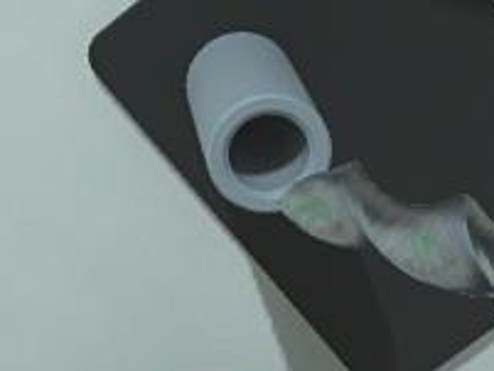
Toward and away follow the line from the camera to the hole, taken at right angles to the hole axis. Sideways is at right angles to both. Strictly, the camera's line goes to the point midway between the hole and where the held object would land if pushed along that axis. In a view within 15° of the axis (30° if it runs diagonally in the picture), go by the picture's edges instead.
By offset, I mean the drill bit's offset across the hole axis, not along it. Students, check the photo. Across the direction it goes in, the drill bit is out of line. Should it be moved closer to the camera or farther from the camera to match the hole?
Closer
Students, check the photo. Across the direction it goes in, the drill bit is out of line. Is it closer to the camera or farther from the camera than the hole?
Farther
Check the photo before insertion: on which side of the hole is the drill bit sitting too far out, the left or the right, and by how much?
The right, 2.9 mm
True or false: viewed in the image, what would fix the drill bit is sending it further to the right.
False
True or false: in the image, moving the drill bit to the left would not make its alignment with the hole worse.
True
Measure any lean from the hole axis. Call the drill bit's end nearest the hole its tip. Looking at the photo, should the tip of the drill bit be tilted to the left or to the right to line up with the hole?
To the right.
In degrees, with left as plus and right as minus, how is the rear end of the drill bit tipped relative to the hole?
-18°
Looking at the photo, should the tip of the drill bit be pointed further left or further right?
It should be pointed further right.
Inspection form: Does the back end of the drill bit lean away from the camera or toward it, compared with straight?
The back end leans 3° toward the camera.
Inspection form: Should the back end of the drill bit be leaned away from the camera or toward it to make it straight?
The back end should be leaned 3° away from the camera.
